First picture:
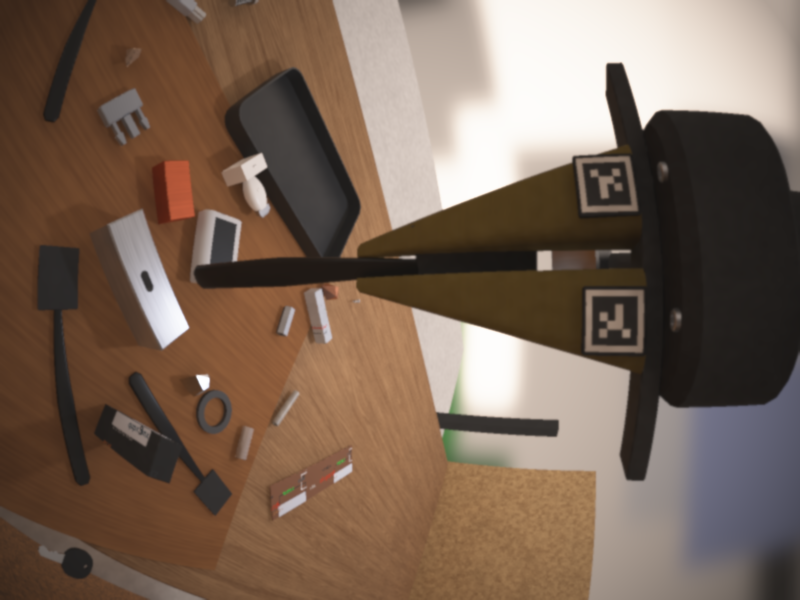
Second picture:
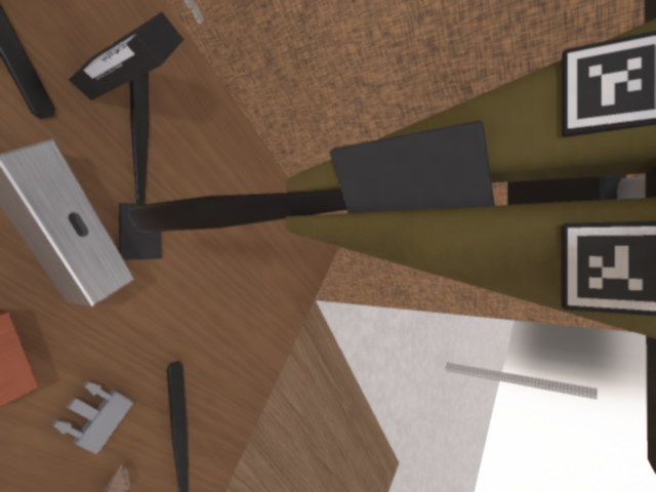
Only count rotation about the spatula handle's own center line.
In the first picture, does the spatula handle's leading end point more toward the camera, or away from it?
Away
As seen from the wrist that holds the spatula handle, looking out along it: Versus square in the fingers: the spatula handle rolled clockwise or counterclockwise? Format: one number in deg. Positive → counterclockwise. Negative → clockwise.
31.4
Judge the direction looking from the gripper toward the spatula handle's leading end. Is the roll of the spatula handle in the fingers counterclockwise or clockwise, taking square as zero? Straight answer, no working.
Counterclockwise
